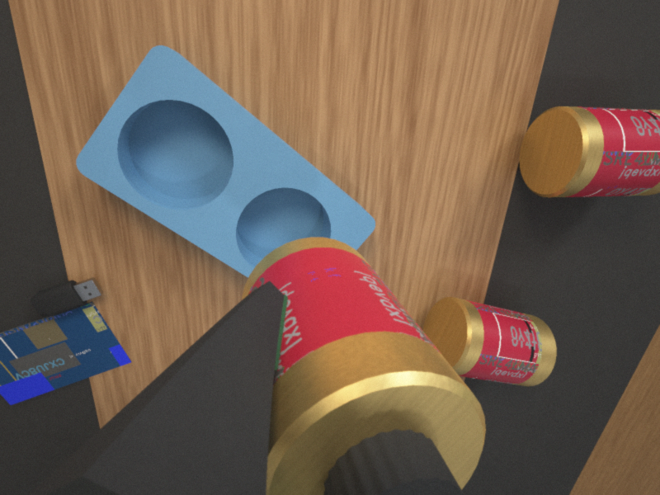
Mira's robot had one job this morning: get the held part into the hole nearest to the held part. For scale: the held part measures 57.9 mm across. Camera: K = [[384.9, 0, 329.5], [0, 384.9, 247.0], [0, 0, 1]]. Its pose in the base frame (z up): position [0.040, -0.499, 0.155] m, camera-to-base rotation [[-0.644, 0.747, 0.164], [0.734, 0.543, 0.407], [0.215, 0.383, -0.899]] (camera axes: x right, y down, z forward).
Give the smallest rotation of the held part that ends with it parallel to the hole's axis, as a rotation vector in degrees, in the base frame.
[2, 1, 0]

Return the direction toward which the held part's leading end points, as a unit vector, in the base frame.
[0.02, -0.03, -1.00]

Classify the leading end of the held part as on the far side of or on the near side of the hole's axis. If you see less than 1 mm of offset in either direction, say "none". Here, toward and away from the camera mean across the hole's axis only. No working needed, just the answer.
none

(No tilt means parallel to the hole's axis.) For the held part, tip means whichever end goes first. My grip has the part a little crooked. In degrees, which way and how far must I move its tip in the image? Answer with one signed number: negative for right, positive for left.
-2°

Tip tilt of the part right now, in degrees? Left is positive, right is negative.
+2°

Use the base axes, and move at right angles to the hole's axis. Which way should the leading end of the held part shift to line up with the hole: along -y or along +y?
-y

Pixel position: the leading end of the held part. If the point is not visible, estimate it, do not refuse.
[309, 297]

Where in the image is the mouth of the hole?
[284, 234]

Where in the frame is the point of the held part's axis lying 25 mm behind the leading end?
[323, 330]

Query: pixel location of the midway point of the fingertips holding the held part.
[334, 354]

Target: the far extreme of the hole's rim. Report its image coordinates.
[297, 274]

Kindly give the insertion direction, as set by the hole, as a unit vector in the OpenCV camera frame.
[-0.22, -0.38, 0.90]

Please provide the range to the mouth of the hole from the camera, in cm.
24.0 cm

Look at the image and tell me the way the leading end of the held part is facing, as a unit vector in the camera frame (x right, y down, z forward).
[-0.25, -0.38, 0.89]

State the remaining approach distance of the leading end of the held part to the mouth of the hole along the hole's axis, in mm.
80 mm

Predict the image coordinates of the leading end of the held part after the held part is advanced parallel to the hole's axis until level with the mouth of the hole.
[288, 233]

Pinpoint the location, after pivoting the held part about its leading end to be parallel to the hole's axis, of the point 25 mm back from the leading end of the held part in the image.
[321, 331]
